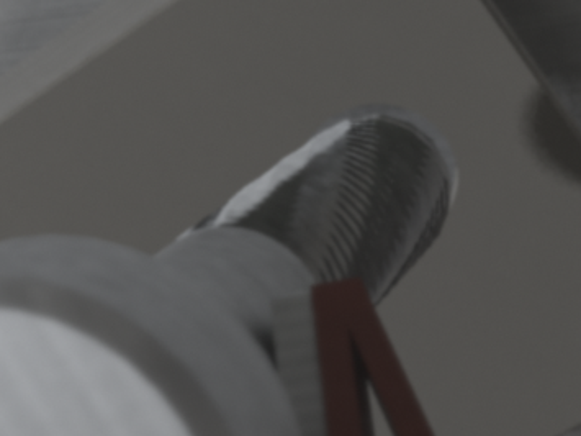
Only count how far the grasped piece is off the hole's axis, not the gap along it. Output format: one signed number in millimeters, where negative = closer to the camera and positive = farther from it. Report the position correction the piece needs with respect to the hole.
2.8
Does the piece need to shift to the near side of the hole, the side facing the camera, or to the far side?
far
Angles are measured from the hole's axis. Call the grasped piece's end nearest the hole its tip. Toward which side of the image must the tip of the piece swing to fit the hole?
Left
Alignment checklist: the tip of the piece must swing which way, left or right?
left
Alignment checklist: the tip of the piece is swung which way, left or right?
right
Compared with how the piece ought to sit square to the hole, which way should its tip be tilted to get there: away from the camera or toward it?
Toward it
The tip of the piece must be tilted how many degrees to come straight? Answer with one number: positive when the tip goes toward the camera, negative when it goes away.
+6°
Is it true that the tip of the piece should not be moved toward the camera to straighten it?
No
